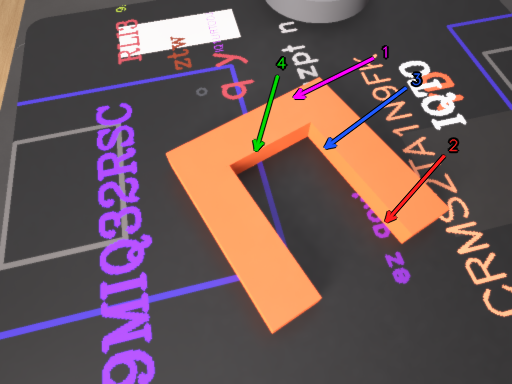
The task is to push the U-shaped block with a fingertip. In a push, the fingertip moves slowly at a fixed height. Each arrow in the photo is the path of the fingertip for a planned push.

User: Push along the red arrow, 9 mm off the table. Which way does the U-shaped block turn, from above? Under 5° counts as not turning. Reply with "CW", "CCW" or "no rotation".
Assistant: CW
